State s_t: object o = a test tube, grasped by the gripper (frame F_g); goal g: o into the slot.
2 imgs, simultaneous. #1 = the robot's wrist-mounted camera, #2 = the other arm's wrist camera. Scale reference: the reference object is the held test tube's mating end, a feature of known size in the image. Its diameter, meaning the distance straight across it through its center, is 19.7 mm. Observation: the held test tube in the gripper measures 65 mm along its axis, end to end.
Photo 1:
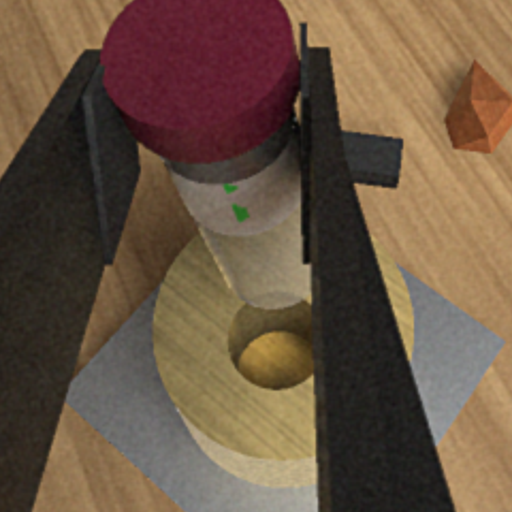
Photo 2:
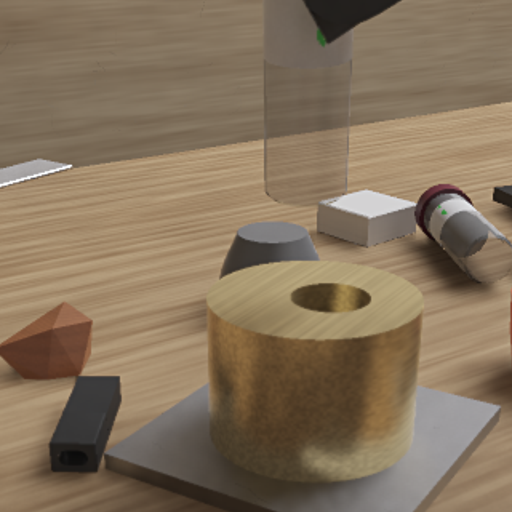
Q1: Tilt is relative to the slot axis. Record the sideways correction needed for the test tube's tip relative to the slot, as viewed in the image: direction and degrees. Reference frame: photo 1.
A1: Left, 7°
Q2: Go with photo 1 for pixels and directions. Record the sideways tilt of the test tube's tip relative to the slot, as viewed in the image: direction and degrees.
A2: Right, 7°
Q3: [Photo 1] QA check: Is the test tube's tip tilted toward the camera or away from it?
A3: The tip is tilted 2° toward the camera.
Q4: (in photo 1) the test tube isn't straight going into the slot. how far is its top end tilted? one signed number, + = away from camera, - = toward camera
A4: +2°
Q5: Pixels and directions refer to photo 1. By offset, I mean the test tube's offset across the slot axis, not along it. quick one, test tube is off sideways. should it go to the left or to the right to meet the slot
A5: to the left
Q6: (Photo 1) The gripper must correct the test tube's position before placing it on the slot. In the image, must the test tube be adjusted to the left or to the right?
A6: To the left
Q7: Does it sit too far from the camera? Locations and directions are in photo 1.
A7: Yes.
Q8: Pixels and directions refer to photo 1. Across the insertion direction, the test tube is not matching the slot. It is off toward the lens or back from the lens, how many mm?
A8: Back from the lens, 7 mm.
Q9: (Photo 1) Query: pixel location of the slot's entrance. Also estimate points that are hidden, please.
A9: [277, 339]
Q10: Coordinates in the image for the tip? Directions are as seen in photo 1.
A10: [275, 259]
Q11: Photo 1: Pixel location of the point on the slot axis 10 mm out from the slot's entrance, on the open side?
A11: [275, 324]
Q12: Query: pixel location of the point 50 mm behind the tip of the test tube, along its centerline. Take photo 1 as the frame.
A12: [221, 113]
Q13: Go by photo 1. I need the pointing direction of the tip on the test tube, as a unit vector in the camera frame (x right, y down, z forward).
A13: [0.12, 0.54, 0.83]
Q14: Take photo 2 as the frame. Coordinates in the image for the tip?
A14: [305, 192]
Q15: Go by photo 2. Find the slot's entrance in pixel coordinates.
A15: [330, 297]
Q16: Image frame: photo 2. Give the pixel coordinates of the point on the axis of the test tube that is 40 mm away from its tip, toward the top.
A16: [308, 19]
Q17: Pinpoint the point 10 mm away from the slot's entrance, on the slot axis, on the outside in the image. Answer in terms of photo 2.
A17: [332, 259]
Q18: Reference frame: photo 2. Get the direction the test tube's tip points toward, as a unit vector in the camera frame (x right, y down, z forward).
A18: [0.02, 0.83, 0.55]
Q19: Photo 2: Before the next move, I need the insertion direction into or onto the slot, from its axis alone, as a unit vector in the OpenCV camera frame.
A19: [0.01, 0.90, 0.44]
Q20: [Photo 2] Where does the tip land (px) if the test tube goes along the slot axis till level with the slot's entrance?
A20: [303, 298]
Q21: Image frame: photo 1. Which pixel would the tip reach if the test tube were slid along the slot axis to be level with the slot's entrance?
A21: [278, 306]
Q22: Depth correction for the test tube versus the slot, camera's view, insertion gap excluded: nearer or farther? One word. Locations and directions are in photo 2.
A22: farther
